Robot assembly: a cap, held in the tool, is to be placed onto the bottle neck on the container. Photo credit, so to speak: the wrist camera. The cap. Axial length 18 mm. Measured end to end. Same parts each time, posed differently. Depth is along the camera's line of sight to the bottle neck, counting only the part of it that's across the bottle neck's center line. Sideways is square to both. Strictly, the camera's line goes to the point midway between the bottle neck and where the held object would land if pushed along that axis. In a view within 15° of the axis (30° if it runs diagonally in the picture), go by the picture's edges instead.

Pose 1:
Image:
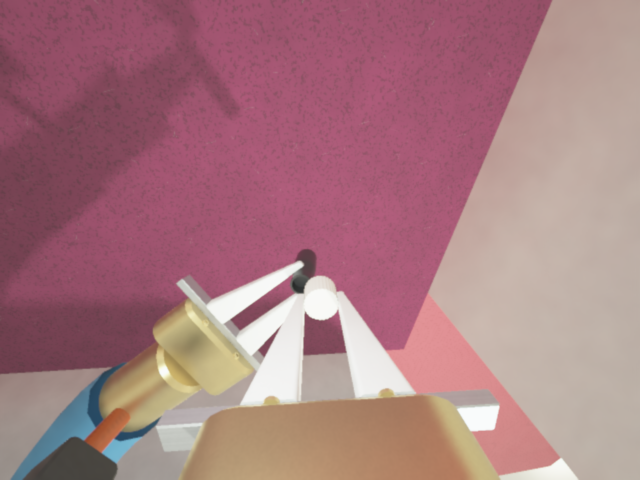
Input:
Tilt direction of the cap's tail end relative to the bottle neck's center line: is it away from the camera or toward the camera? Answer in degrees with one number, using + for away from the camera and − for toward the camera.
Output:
3

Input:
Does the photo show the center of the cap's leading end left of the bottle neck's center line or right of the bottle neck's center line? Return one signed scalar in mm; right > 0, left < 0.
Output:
13.3

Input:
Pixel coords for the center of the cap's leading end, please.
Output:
(320, 289)

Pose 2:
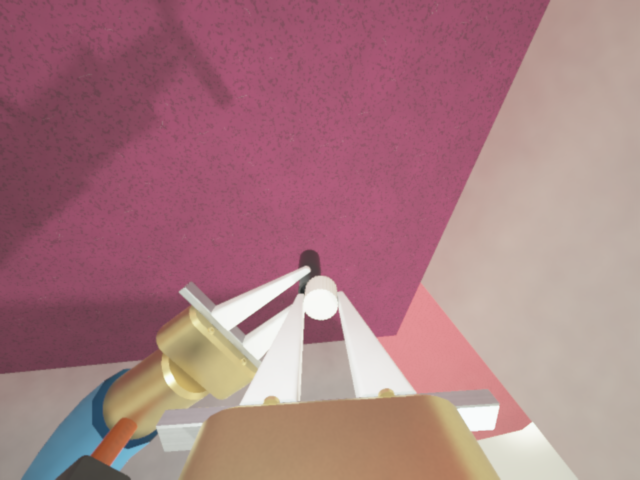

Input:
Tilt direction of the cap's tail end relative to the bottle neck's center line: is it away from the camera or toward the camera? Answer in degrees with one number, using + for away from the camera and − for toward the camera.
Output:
1

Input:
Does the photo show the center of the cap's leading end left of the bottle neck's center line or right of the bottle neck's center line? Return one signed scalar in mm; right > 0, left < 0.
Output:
8.1

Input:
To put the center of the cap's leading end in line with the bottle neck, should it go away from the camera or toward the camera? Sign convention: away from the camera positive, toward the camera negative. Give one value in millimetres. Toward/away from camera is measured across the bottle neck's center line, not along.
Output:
3.5

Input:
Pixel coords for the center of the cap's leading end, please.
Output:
(321, 289)

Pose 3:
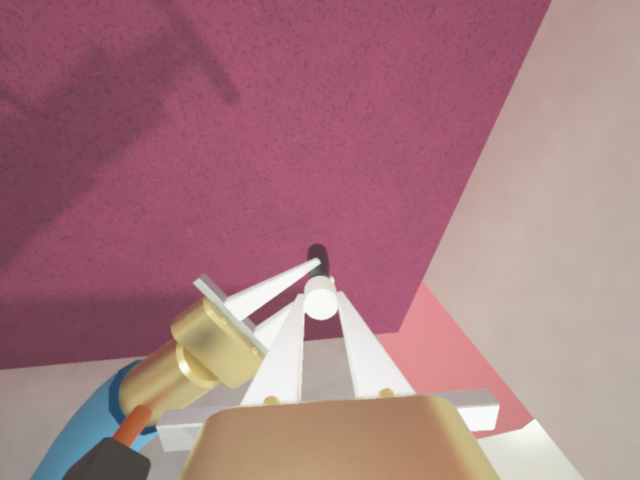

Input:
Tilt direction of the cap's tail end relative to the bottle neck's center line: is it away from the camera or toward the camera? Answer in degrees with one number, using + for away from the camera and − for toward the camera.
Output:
0

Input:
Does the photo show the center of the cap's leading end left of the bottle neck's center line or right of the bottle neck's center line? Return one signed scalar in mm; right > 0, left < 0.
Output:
0.0

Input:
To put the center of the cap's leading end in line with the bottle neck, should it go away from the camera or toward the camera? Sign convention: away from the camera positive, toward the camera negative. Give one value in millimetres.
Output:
0.0

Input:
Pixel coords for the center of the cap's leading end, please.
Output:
(320, 289)

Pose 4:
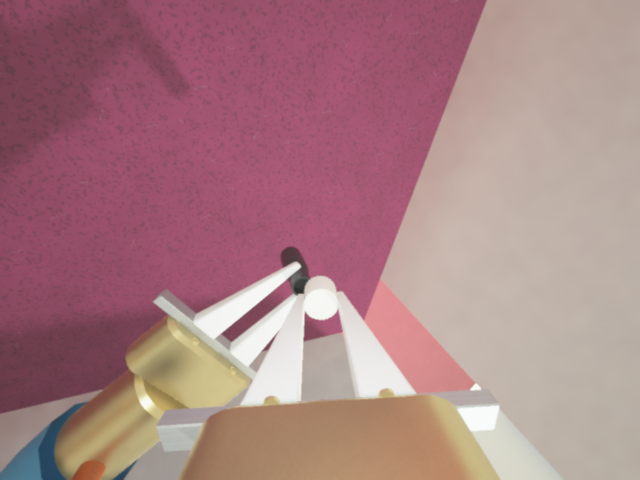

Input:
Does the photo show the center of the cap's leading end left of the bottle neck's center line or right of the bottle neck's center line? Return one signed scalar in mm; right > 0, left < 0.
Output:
9.7

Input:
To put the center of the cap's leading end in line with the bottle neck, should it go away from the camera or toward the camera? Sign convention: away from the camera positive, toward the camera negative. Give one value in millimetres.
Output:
-4.9

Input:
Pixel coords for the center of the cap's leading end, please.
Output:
(320, 289)

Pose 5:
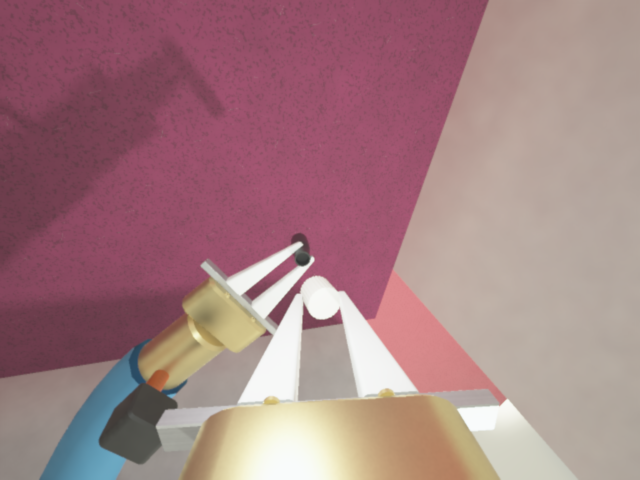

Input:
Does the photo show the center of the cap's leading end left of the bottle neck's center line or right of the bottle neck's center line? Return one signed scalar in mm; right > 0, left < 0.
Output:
4.5

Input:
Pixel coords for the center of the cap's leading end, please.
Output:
(315, 290)

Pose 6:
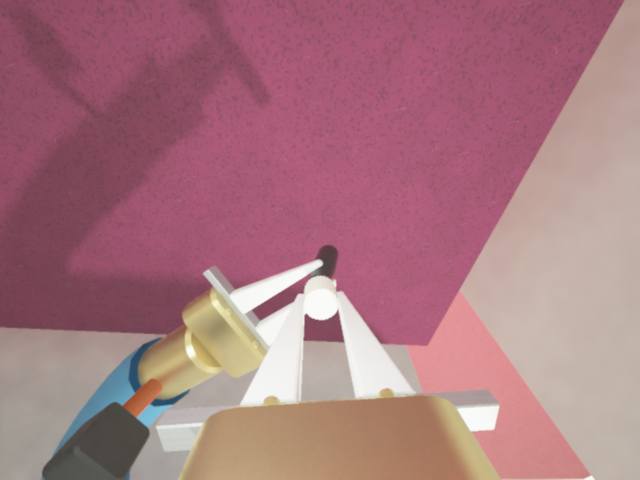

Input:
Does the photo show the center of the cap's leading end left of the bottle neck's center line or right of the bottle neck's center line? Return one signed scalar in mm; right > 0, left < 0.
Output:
2.2

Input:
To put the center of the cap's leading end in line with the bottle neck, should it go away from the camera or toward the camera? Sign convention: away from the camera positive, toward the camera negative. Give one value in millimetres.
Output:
0.7

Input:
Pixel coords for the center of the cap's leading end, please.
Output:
(320, 289)

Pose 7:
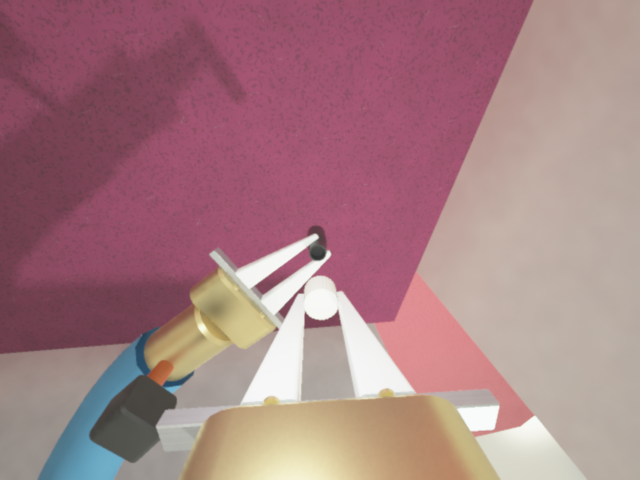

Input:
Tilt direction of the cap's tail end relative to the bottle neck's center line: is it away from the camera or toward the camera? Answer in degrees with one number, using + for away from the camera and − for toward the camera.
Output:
0

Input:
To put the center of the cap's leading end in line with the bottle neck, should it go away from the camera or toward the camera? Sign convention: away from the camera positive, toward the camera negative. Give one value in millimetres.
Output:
-10.0

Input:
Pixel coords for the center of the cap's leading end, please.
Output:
(320, 289)

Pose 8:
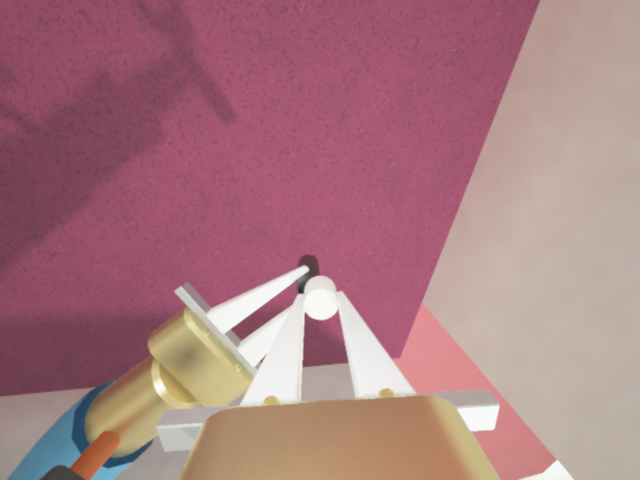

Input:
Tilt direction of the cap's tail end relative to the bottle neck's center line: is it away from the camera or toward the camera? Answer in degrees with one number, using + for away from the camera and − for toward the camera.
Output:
6

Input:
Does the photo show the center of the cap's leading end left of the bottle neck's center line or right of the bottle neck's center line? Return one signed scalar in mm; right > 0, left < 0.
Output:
8.4

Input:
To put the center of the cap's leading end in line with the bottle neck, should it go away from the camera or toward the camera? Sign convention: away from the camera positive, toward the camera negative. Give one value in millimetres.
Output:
0.5

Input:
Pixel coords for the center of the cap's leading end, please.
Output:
(320, 289)
